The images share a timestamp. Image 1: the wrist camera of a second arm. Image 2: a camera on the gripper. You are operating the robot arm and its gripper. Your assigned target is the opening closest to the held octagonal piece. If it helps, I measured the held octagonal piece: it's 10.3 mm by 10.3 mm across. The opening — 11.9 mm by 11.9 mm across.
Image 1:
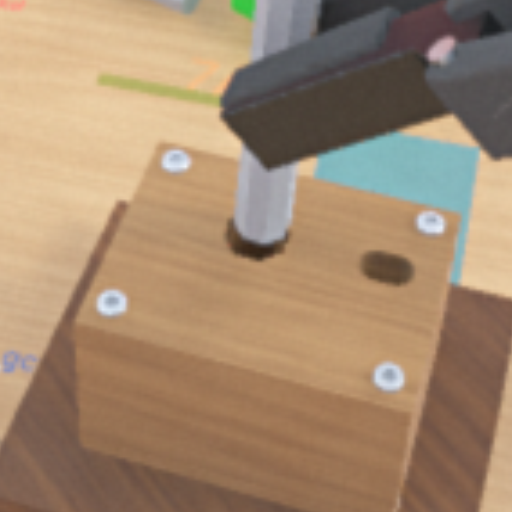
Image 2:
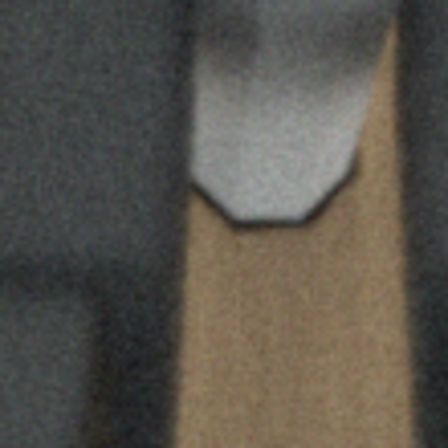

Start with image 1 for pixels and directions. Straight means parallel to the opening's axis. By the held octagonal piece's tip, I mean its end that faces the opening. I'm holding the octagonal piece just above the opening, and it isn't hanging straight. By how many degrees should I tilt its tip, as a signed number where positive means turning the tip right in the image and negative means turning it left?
2°
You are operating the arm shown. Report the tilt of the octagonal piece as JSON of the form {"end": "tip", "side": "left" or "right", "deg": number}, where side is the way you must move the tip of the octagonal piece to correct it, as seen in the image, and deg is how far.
{"end": "tip", "side": "right", "deg": 2}
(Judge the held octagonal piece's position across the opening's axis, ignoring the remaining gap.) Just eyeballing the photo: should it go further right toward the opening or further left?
It should go further left.
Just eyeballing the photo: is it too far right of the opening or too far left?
It's too far right.
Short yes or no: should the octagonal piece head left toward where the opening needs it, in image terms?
Yes
